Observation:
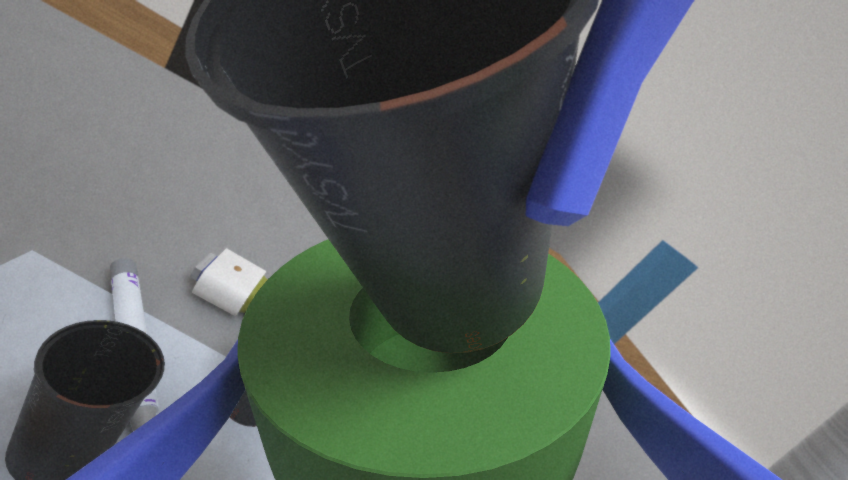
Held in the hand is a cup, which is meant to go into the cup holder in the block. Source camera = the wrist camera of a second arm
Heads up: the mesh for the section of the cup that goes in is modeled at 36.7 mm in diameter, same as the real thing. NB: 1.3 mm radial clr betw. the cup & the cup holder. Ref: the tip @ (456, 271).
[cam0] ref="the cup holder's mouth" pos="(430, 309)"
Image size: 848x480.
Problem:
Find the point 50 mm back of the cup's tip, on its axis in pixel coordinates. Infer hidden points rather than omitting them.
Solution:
(406, 68)
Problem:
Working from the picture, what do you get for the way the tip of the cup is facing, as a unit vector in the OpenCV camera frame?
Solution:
[0.18, 0.56, 0.81]
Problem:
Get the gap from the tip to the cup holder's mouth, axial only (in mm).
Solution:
14.8 mm
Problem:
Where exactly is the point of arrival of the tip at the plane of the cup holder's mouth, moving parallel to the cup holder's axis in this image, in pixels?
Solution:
(454, 322)
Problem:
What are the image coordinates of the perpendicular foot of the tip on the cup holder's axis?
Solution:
(431, 258)
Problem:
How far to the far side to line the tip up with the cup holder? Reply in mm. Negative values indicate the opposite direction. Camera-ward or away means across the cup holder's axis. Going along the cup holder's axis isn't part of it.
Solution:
4.4
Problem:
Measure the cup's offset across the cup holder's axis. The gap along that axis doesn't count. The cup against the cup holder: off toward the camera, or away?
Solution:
toward the camera
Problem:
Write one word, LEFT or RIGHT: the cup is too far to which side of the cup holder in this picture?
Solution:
RIGHT
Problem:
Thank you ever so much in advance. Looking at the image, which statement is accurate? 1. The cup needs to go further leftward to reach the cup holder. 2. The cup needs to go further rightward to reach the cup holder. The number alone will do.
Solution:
1
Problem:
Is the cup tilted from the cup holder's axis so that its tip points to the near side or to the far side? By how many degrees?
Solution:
Far side, 25°
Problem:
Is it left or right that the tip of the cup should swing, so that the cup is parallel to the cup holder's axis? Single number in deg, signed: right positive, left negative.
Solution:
-9
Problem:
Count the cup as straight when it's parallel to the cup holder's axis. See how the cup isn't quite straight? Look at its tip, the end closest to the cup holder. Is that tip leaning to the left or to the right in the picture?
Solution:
Right
